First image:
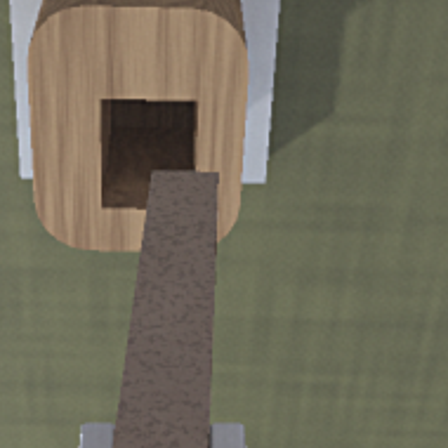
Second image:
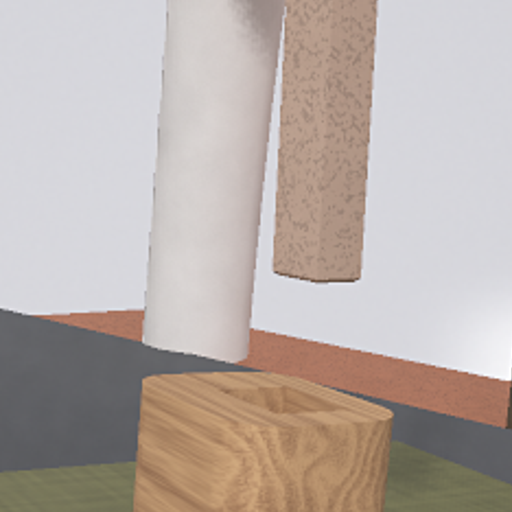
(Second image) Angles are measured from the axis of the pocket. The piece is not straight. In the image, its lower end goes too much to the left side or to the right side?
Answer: right
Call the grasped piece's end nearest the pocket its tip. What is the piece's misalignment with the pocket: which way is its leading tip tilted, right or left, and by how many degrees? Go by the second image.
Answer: Right, 2 degrees
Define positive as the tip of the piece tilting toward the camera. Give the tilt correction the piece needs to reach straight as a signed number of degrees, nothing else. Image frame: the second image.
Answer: 2
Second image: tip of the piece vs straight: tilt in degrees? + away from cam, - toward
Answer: +2°
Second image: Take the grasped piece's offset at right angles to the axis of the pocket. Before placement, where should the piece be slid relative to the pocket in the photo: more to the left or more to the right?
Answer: It should be slid more to the left.
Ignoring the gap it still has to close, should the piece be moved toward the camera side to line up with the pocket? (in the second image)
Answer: Yes
